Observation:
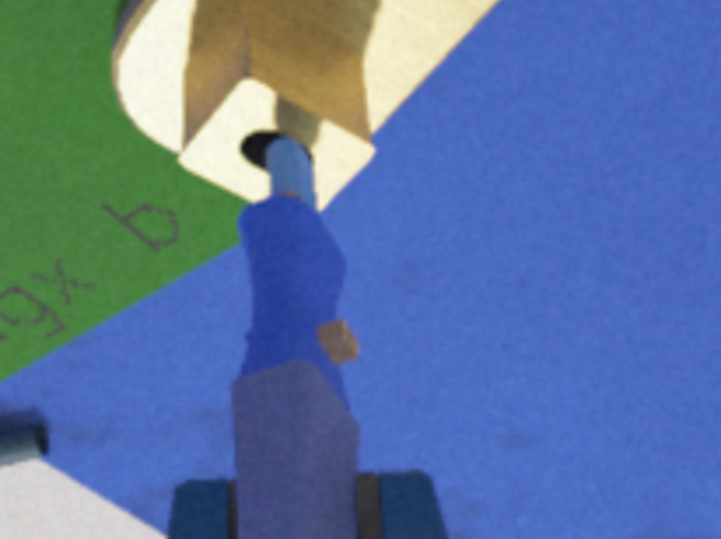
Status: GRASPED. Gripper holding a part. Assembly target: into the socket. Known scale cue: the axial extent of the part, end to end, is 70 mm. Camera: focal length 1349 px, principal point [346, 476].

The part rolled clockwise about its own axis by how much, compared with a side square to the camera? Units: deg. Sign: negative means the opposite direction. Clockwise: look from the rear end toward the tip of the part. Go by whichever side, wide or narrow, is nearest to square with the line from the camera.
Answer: -25
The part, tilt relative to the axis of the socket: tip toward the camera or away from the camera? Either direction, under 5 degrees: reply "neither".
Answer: neither
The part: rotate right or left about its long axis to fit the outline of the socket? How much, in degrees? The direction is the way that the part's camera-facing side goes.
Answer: Left, 29 degrees
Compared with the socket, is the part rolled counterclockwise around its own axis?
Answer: No
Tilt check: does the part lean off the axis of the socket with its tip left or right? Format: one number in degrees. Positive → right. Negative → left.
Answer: 1
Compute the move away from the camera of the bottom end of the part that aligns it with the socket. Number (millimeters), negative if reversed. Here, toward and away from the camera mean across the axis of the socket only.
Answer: 1.3
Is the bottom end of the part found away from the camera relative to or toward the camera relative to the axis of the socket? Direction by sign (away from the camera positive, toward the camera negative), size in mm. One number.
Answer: -1.3
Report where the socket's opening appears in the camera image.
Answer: [277, 155]
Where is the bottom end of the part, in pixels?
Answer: [292, 162]
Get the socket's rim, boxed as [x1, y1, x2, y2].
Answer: [241, 131, 311, 179]
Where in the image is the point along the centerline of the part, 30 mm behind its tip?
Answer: [296, 429]
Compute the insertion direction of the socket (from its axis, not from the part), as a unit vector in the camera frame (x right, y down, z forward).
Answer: [-0.06, -0.82, 0.58]
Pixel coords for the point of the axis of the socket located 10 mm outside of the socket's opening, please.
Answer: [279, 233]
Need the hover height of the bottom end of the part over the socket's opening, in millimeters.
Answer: 2.4 mm
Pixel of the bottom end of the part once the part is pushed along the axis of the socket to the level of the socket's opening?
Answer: [291, 144]
